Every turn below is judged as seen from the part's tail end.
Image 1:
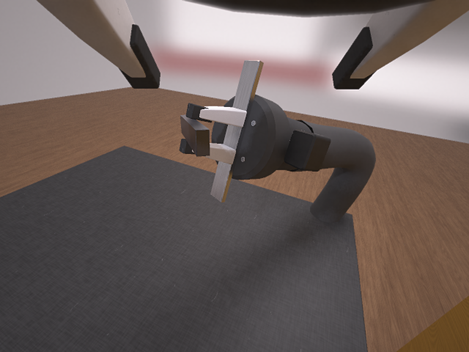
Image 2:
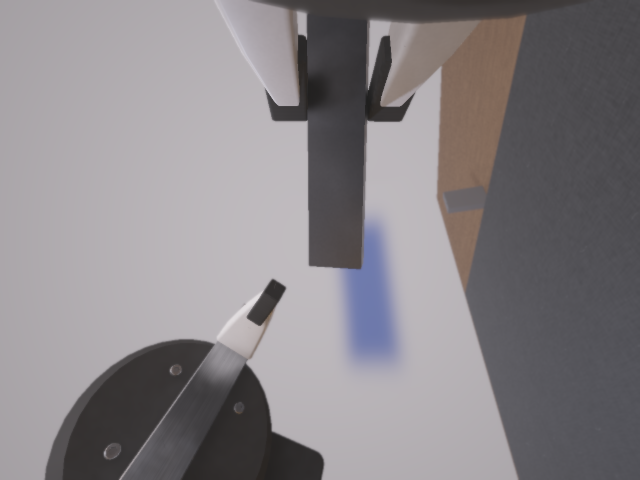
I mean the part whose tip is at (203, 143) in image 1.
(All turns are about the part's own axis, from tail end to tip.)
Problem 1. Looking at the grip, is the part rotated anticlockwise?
no
